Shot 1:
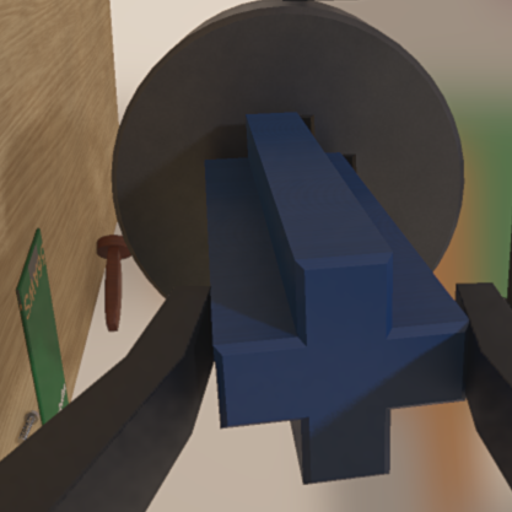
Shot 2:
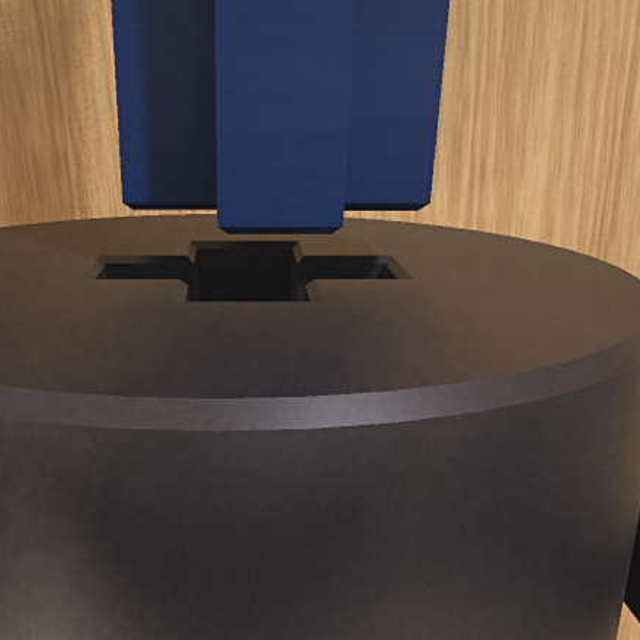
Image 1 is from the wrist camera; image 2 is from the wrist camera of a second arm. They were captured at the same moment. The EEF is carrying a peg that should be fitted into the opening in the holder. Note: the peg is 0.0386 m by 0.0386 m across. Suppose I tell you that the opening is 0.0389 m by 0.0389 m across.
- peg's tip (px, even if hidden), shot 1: x=273, y=179
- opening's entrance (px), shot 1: x=288, y=183
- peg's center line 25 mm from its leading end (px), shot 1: x=283, y=205
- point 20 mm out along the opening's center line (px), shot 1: x=290, y=203
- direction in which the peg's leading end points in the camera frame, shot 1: [-0.18, -0.35, 0.92]
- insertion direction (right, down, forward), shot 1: [-0.09, -0.35, 0.93]
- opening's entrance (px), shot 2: x=246, y=266
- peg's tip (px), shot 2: x=274, y=200
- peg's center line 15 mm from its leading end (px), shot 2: x=276, y=80
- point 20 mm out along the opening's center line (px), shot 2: x=246, y=105
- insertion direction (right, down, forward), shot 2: [0.00, 0.94, 0.35]
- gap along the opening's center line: 8 mm
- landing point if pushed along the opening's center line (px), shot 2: x=273, y=260
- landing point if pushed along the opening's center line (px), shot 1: x=273, y=171
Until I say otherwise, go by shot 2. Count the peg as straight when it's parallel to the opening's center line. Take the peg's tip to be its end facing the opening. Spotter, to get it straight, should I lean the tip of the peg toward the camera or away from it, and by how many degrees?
Toward the camera, 5°
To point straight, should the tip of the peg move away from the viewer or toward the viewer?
toward
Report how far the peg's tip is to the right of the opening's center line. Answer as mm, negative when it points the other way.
4
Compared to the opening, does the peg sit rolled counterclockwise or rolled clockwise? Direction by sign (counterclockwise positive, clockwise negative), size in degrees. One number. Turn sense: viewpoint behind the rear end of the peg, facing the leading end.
0
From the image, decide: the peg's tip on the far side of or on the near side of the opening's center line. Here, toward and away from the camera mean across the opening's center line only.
far side
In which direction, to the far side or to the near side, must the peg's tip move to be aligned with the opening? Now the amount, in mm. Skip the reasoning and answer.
4 mm to the near side
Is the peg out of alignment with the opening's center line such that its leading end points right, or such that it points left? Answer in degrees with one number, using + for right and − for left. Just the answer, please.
0
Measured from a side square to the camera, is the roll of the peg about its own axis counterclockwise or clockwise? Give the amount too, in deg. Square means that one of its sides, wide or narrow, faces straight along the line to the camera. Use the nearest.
2° counterclockwise
